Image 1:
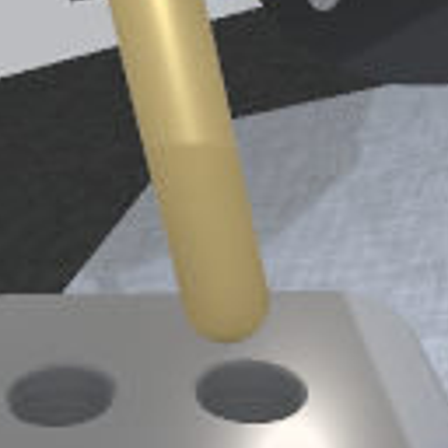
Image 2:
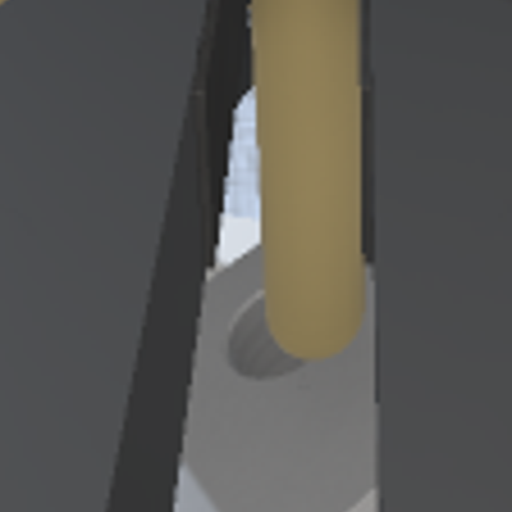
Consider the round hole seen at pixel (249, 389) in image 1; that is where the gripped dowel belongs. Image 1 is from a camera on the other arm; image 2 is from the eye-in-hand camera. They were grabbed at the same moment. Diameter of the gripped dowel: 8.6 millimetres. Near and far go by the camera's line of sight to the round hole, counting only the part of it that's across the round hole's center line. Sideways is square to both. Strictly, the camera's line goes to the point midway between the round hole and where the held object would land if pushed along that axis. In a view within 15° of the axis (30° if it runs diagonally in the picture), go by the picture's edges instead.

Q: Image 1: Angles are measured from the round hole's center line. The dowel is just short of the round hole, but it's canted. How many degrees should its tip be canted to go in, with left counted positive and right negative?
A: +14°

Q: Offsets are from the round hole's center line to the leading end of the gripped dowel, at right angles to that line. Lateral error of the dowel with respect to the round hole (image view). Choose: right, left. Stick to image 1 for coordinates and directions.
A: Left

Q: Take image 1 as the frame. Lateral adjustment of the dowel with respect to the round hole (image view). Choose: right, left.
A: Right

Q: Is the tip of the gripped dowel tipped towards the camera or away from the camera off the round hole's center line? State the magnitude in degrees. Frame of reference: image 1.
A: 8 deg towards

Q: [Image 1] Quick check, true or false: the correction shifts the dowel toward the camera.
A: True
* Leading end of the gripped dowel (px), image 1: [235, 339]
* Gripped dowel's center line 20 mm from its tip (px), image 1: [189, 145]
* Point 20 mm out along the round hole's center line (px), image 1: [257, 193]
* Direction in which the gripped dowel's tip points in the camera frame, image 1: [0.23, 0.94, 0.26]
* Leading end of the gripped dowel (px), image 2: [316, 341]
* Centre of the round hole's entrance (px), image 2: [280, 326]
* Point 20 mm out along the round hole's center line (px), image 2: [208, 152]
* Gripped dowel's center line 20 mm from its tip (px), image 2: [310, 152]
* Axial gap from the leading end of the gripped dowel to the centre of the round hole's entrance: 1.9 mm
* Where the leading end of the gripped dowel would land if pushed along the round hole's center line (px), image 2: [323, 358]
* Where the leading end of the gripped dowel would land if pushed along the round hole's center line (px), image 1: [234, 355]
